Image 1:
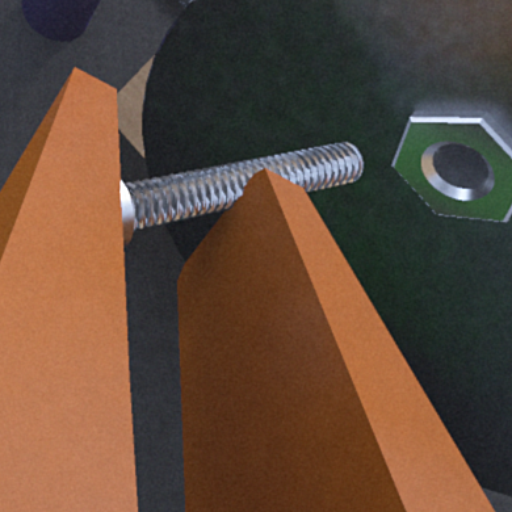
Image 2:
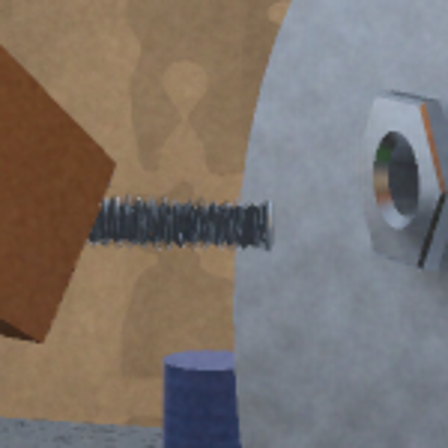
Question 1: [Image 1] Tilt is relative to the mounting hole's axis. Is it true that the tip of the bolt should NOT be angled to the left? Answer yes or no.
no

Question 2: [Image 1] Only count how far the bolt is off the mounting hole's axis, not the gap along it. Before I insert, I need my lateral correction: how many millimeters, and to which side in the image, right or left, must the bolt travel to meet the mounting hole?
10.3 mm, right

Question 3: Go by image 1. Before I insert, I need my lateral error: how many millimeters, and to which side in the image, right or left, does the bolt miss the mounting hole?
10.3 mm, left

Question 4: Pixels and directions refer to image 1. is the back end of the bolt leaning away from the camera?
no

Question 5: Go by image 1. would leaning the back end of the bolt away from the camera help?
yes

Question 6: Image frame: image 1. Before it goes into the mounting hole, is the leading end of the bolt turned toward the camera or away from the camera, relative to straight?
away
